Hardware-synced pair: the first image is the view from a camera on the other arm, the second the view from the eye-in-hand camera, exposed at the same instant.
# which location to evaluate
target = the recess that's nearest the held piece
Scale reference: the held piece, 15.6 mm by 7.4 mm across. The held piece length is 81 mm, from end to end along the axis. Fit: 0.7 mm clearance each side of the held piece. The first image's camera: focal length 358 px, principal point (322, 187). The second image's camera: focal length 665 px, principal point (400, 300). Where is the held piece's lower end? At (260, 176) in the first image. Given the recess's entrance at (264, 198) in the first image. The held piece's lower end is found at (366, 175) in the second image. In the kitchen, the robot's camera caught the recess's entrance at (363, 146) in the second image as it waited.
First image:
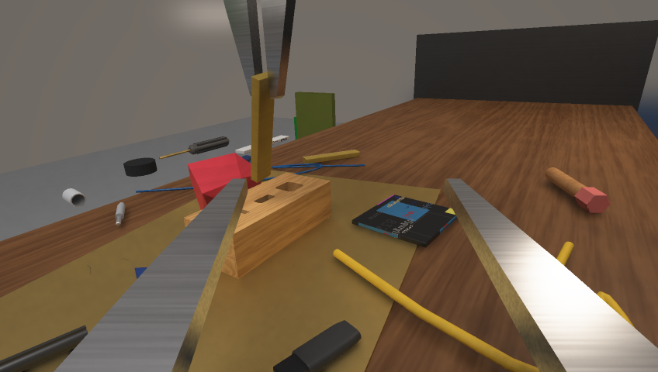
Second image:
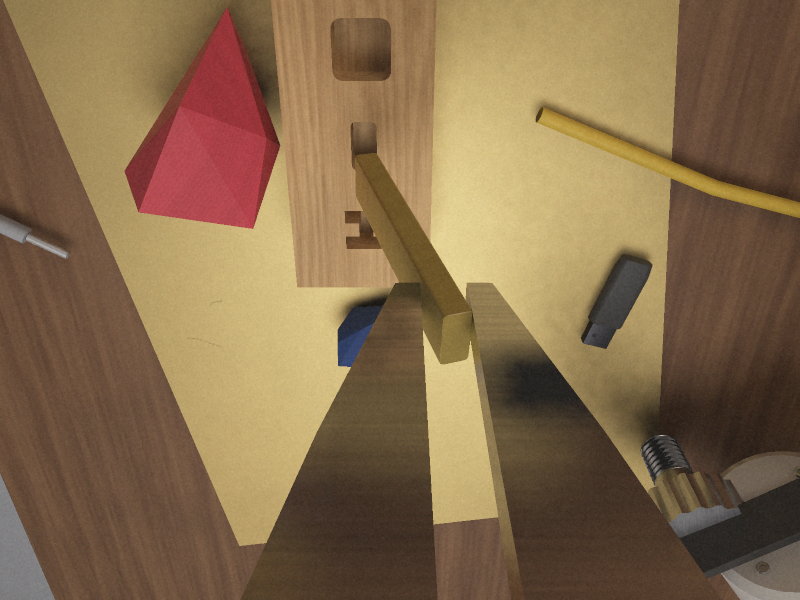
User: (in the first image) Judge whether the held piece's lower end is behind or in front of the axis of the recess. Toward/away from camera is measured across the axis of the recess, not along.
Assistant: in front
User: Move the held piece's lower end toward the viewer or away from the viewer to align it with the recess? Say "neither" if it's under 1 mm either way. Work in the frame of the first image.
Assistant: away
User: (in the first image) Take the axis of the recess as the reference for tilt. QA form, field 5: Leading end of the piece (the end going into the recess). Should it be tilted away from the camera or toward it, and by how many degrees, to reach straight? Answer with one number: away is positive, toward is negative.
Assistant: -18°
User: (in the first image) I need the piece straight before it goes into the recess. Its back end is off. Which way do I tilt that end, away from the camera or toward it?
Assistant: Away from the camera.
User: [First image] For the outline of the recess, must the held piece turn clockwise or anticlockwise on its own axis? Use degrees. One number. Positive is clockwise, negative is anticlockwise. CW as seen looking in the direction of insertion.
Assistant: 0
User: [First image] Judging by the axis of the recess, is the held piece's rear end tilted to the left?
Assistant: no
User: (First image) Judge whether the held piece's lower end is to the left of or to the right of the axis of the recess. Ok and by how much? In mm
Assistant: 1.1 mm left
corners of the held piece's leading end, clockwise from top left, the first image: (250, 179), (264, 170), (271, 174), (257, 183)
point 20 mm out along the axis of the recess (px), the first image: (262, 175)
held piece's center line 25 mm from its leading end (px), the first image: (261, 149)
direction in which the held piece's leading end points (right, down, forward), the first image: [-0.13, 0.78, 0.61]
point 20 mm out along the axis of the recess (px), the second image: (361, 166)
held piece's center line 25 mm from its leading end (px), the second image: (388, 215)
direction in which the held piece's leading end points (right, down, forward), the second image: [-0.30, -0.61, 0.73]
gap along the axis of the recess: 19.9 mm
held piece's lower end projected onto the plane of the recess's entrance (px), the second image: (368, 155)
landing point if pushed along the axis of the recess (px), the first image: (263, 200)
